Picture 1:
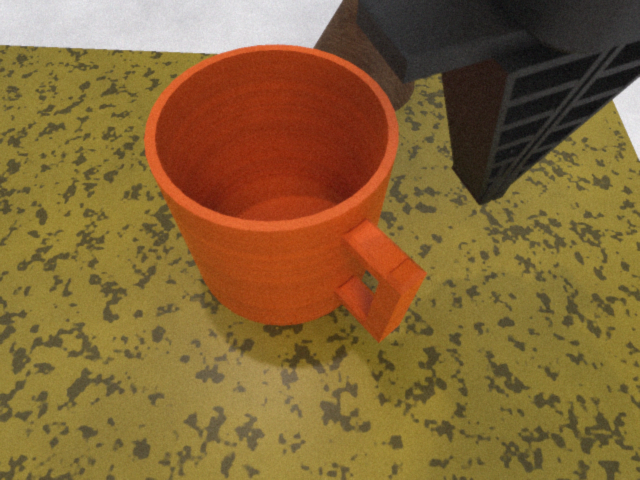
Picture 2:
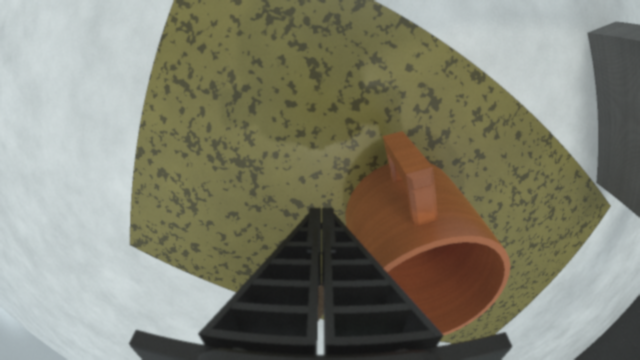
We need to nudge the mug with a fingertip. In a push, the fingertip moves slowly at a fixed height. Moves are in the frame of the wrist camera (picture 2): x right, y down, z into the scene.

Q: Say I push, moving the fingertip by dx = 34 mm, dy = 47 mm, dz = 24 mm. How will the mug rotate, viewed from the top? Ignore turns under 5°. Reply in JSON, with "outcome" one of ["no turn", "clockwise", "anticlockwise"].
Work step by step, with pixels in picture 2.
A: The push goes from (321, 224) to (381, 298).
In picture 2, it goes mostly down.
The center of mass is at (414, 236). Projected to the push's height, it's at (430, 276).
The push's line passes left of the center of mass.
Pushing down, left of the center of mass, turns it counterclockwise.
Answer: {"outcome": "anticlockwise"}

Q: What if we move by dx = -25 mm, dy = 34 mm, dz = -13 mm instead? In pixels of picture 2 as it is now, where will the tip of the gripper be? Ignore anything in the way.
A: (262, 306)

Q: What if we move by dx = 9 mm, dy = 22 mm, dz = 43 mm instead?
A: (336, 248)
